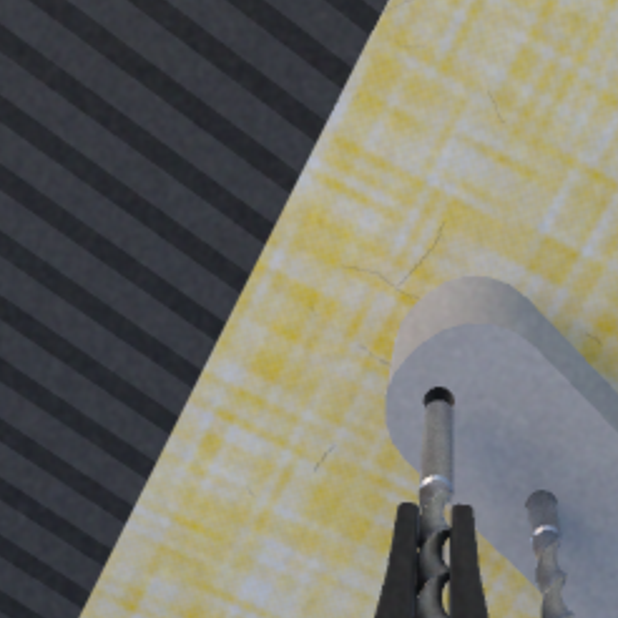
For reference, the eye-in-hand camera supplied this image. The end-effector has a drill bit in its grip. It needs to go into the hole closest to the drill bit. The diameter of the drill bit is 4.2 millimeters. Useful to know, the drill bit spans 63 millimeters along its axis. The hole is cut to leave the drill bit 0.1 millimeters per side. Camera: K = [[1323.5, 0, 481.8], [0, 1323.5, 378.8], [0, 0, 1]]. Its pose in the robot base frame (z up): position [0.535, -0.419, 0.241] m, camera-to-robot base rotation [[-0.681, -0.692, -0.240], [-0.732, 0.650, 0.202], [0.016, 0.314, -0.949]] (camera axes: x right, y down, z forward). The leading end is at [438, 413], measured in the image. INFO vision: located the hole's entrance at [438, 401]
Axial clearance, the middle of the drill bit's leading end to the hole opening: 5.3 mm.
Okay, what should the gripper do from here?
It's lined up and straight, so guide it straight in.
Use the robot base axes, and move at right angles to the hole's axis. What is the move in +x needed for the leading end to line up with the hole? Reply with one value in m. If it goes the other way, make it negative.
0.0000
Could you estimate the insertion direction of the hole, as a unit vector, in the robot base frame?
[0.00, 0.00, -1.00]
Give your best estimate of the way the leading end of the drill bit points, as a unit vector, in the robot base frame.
[0.00, 0.00, -1.00]
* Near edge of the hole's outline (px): [439, 386]
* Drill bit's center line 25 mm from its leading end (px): [436, 481]
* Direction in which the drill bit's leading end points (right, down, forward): [-0.02, -0.31, 0.95]
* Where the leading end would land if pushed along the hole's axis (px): [439, 401]
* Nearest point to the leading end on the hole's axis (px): [438, 413]
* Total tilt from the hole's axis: 0 degrees
